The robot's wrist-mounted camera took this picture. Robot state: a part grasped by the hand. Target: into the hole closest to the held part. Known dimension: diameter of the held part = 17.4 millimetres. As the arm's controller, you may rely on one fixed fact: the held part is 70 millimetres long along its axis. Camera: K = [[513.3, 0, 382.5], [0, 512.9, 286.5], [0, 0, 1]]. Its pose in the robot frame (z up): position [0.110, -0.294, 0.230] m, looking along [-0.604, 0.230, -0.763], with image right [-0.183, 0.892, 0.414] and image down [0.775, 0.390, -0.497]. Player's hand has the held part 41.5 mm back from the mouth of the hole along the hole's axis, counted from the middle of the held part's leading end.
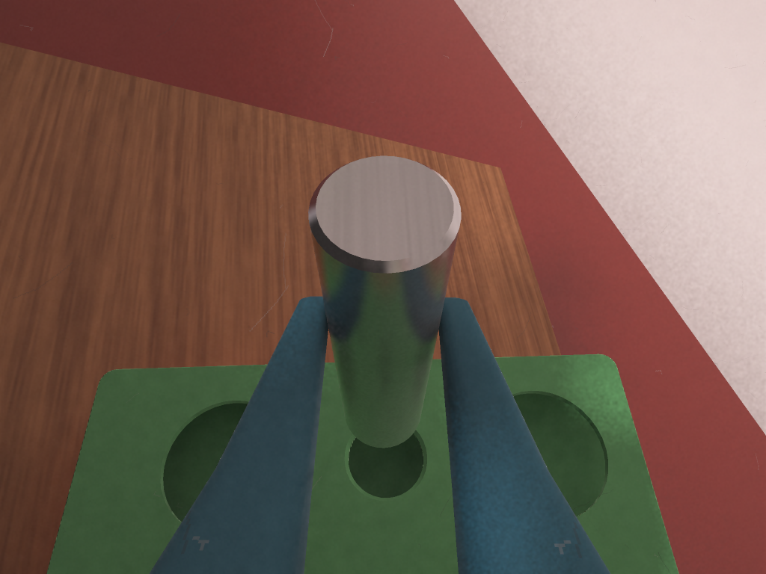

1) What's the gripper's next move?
It's lined up and straight, so guide it straight in.
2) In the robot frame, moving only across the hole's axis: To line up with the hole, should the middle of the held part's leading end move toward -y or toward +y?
+y
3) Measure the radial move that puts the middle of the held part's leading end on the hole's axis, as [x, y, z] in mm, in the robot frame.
[0.0, 1.0, 0.4]
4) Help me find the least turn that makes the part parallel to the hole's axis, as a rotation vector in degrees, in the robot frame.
[0, 0, 0]
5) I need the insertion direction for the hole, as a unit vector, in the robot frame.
[-0.10, 0.40, -0.91]
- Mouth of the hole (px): (385, 457)
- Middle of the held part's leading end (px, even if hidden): (382, 410)
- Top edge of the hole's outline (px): (385, 420)
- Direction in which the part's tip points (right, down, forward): [0.00, 0.54, 0.84]
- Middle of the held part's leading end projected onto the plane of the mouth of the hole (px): (382, 456)
